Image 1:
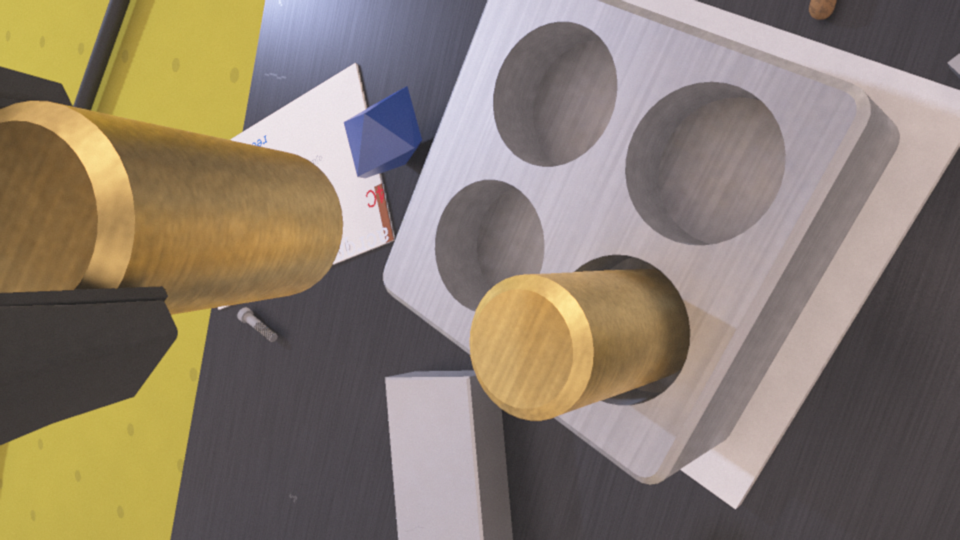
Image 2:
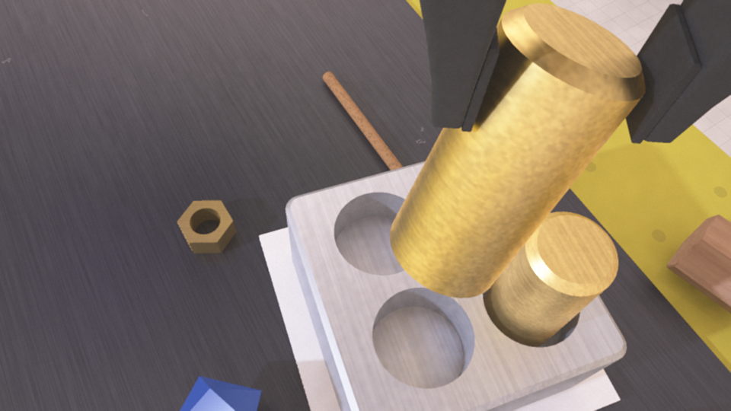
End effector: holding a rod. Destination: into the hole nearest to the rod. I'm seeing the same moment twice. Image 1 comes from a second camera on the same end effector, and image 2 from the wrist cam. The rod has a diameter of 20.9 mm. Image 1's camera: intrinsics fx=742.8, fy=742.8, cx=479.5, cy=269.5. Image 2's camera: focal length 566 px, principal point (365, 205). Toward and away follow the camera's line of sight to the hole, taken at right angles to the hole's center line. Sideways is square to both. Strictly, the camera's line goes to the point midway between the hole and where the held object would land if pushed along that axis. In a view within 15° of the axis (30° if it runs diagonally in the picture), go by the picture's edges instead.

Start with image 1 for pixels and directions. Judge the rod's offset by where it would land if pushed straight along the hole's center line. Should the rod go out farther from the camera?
No

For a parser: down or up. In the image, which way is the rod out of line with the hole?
up

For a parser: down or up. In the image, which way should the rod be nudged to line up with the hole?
down

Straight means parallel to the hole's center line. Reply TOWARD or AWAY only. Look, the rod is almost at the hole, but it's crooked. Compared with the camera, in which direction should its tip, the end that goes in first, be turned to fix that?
TOWARD

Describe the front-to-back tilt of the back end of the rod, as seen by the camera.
Leaning toward the camera
